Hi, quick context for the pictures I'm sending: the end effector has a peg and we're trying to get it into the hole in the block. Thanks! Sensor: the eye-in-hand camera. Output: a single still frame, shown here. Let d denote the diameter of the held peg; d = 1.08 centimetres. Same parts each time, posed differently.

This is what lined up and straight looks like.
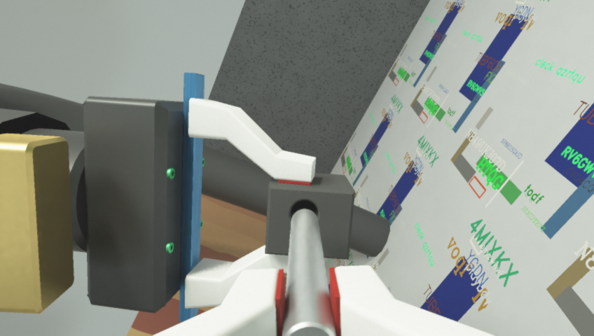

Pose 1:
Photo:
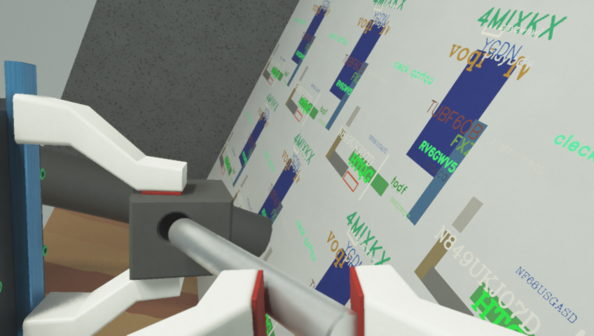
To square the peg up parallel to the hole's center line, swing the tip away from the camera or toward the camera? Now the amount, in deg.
0°

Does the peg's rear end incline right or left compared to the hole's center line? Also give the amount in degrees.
21° right

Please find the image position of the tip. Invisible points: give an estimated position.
(182, 232)

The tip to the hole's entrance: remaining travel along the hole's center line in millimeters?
2.5 mm
